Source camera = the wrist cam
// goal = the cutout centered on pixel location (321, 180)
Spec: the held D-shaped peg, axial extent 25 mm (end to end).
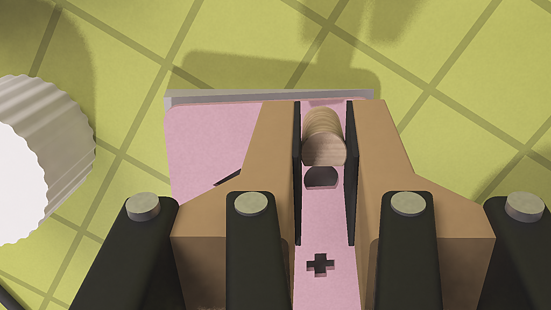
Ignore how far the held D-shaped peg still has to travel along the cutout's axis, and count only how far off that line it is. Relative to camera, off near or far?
Near
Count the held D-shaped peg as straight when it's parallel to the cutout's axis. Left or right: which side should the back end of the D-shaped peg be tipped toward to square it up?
Right
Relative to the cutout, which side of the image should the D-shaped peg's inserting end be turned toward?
Left
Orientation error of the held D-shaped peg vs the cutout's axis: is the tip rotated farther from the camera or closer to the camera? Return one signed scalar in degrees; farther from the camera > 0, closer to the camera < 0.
8
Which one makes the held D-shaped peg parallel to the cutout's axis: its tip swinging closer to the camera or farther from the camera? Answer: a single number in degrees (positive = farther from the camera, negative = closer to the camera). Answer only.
-8
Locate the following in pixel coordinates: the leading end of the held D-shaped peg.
[321, 124]
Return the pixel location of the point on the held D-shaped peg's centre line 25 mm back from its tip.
[323, 153]
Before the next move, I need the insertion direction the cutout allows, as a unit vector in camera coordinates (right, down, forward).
[-0.05, -0.39, 0.92]
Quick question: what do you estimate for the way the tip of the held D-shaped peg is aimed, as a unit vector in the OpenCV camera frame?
[0.07, -0.28, 0.96]
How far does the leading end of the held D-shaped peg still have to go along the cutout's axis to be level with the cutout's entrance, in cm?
0.59 cm
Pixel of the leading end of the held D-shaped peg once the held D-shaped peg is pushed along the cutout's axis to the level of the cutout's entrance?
[318, 116]
